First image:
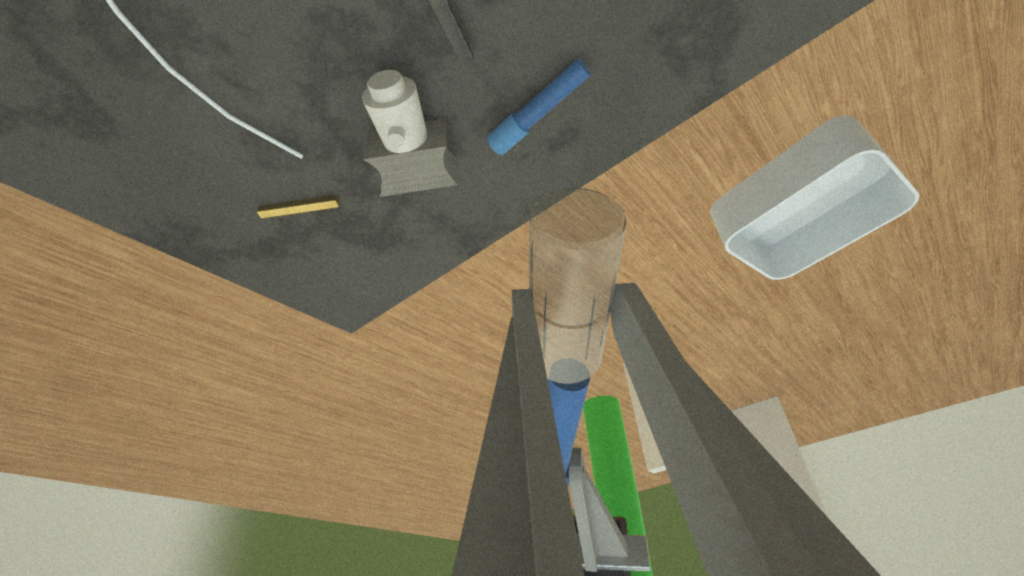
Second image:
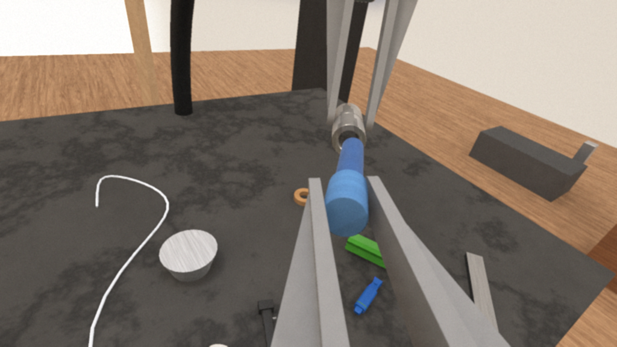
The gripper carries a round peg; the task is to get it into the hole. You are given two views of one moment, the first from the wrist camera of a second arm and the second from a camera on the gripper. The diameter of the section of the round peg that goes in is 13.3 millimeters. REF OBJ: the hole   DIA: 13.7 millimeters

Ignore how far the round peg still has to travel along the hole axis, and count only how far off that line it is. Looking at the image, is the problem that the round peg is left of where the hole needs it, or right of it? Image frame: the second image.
It's right of it.
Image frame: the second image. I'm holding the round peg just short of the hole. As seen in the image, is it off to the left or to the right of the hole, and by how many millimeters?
To the right, 2.1 mm
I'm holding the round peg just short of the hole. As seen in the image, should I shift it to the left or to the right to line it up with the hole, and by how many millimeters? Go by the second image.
To the left, 2.1 mm
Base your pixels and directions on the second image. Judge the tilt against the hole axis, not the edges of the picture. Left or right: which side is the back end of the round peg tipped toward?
Left
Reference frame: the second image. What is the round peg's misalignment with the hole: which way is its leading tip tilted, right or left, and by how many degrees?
Right, 3 degrees
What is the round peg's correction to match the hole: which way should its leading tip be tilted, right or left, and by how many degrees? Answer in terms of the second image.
Left, 3 degrees
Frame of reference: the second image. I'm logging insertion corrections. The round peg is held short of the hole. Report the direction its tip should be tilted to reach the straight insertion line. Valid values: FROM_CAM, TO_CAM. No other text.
TO_CAM
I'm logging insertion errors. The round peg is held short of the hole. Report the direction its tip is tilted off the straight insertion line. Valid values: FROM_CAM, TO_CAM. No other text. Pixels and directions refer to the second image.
FROM_CAM
